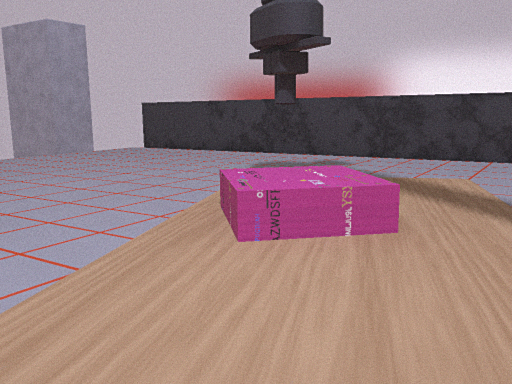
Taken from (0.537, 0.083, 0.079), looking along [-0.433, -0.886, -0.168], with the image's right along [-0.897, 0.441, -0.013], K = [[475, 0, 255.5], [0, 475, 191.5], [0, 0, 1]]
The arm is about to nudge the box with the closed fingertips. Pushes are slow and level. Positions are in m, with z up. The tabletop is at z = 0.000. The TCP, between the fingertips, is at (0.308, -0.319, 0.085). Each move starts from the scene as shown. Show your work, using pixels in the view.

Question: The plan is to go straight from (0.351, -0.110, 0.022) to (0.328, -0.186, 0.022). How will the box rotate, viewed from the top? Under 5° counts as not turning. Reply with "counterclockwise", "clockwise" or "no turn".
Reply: Center of mass: (297, 197)
Path: (406, 214) to (353, 191)
Looking along the push, its line passes 0.036 m right of the center of mass.
Pushing on the right turns it counterclockwise.
Answer: counterclockwise

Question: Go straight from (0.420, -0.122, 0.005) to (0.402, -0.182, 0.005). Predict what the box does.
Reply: Center of mass: (297, 197)
Path: (285, 255) to (263, 226)
Looking along the push, its line passes 0.034 m left of the center of mass.
Pushing on the left turns it clockwise.
Answer: It slides, and turns clockwise by about 10° (seen from above).

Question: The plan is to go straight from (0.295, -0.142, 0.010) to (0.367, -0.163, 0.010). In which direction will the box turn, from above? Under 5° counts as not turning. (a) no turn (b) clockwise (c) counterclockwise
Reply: Center of mass: (297, 197)
Path: (435, 213) to (325, 219)
Looking along the push, its line passes 0.052 m left of the center of mass.
Pushing on the left turns it clockwise.
Answer: b

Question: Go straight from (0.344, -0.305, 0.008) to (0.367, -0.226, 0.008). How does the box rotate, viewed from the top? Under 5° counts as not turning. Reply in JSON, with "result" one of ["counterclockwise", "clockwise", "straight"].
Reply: Center of mass: (297, 197)
Path: (259, 188) to (278, 205)
Looking along the push, its line passes 0.013 m right of the center of mass.
Pushing on the right turns it counterclockwise.
Answer: {"result": "counterclockwise"}

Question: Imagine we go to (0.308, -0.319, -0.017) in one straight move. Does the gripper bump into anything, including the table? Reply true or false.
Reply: Path of the gripper's tip: (285, 104) to (285, 208)
Height above the table: 0.085 m to -0.017 m
After 0.085 m, a finger hits the table at (294, 191).
Answer: true
